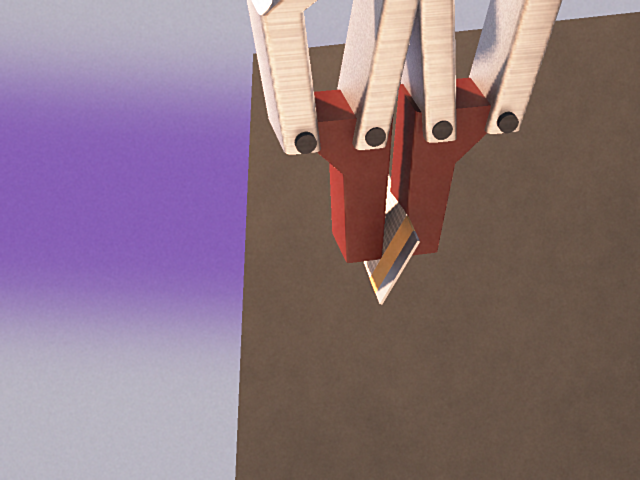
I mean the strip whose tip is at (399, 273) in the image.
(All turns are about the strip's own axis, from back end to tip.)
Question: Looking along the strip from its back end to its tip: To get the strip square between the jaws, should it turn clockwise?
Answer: Yes
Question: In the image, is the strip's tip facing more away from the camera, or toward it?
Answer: Toward
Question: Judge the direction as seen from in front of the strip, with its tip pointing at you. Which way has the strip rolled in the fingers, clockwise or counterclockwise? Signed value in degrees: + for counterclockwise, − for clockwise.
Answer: -24
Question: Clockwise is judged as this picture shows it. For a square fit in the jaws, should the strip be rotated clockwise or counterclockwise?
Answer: Counterclockwise
